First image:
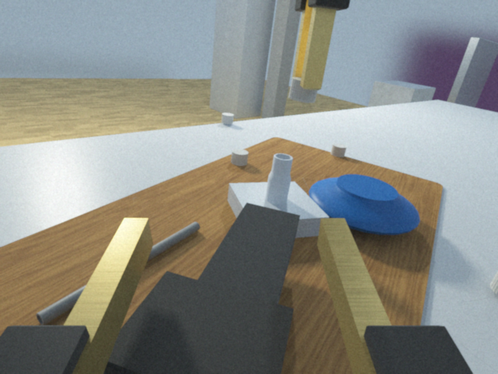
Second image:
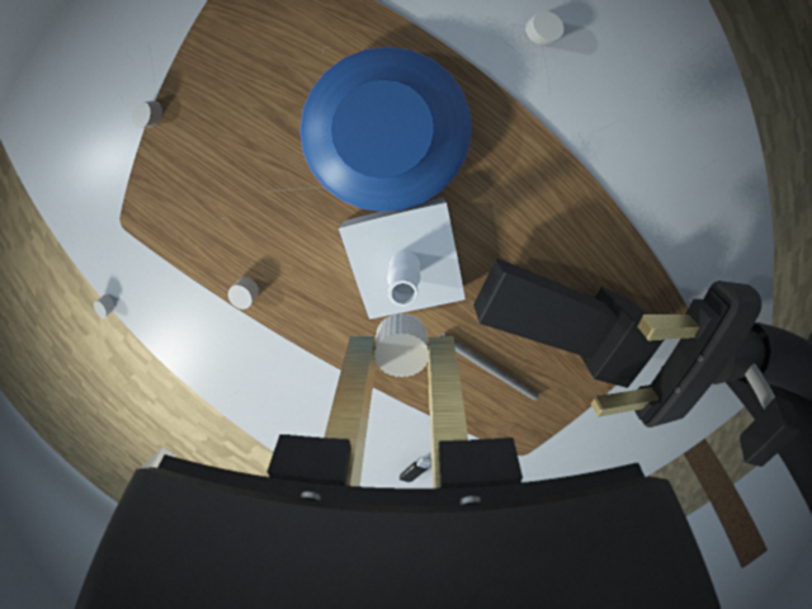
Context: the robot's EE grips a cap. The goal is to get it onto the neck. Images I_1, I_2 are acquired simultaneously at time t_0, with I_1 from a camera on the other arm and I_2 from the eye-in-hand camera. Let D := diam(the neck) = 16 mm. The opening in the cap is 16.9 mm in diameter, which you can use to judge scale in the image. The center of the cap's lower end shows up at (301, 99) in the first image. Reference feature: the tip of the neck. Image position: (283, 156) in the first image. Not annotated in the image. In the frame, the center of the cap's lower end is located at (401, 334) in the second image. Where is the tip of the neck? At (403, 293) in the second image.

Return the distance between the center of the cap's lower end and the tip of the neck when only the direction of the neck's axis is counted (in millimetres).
48.0 mm
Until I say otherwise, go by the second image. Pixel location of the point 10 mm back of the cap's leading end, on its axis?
(401, 349)
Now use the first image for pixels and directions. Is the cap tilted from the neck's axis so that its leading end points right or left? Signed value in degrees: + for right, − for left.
-1.8
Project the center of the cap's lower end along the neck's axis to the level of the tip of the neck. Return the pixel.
(290, 157)
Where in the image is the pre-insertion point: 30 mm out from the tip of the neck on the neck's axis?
(289, 121)
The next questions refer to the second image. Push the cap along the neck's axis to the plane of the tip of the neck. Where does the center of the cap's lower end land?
(404, 283)
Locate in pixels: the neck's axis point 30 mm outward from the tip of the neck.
(401, 323)
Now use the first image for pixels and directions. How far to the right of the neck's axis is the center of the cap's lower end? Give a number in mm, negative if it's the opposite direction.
6.2
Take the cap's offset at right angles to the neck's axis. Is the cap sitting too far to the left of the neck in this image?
No
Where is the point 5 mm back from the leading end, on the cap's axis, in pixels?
(303, 92)
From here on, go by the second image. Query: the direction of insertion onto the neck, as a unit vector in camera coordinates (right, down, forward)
[-0.01, -0.49, 0.87]
